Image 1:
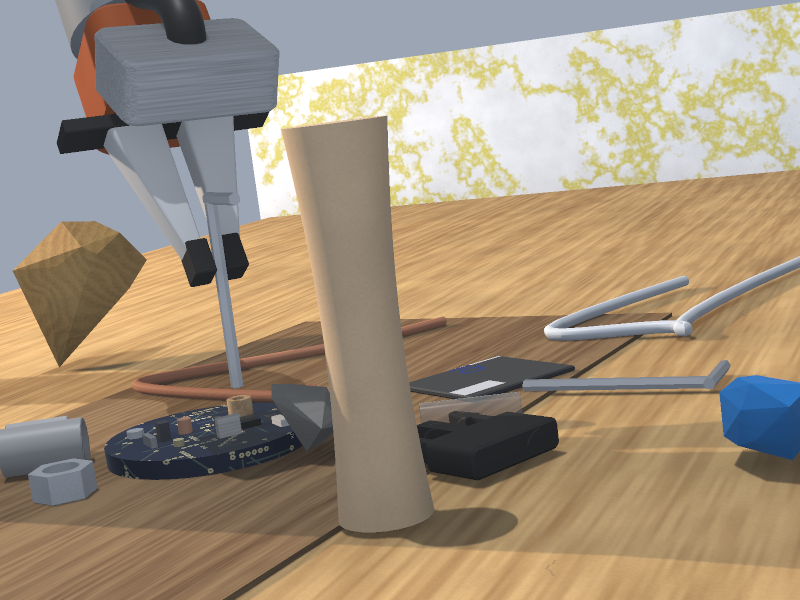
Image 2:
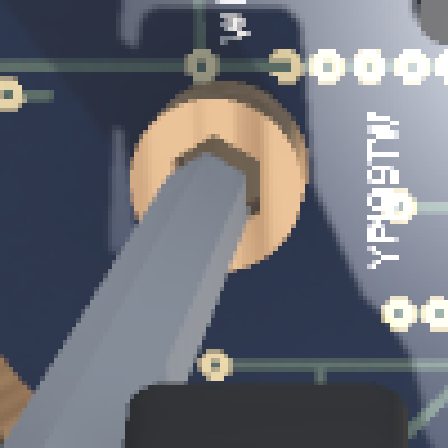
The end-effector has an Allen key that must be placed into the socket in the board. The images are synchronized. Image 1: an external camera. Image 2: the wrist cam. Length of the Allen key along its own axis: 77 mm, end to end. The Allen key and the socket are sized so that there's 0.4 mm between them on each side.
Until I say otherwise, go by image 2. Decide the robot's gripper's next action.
It's lined up and straight, so guide it straight in.
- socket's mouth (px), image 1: [238, 398]
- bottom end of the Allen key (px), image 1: [237, 387]
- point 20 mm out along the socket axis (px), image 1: [231, 348]
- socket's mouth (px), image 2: [216, 186]
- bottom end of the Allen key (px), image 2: [208, 196]
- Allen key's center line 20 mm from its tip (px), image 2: [165, 285]
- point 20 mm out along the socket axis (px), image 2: [178, 268]
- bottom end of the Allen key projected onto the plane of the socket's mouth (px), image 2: [216, 180]
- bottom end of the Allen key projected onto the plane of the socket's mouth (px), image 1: [239, 398]
